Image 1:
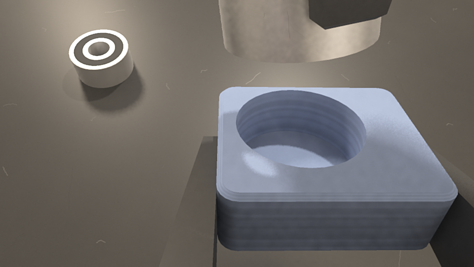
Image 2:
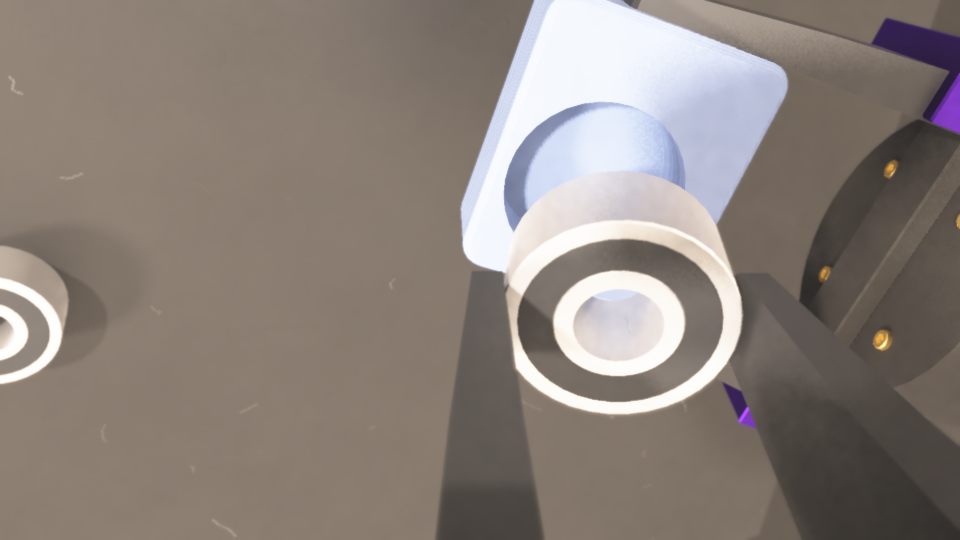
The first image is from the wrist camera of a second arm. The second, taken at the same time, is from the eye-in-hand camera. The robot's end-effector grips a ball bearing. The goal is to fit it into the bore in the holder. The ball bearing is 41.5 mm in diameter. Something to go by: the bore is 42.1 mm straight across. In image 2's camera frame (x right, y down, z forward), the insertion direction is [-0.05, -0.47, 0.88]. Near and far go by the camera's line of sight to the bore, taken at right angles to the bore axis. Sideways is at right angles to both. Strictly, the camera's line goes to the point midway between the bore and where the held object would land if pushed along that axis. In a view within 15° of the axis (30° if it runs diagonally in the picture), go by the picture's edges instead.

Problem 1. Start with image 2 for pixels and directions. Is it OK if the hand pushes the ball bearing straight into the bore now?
No. Swing the ball bearing's tail end 10° to the right, pivoting on its leading end. Move the ball bearing 3.3 mm to the right and 2.8 mm nearer to the camera. Then guide it straight in.
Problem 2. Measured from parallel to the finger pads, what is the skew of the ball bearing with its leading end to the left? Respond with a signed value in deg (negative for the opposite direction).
-8
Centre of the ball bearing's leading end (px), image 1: (298, 35)
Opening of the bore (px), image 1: (300, 123)
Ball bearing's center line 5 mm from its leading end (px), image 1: (298, 17)
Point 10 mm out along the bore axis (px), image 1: (304, 97)
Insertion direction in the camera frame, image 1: [-0.02, 0.79, 0.61]
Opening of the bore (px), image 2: (594, 192)
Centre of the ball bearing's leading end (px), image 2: (613, 267)
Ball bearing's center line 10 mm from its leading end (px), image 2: (615, 296)
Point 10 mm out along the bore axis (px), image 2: (603, 209)
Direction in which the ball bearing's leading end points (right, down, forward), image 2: [0.11, -0.53, 0.84]
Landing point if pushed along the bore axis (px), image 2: (586, 208)
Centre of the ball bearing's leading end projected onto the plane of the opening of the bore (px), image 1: (286, 122)
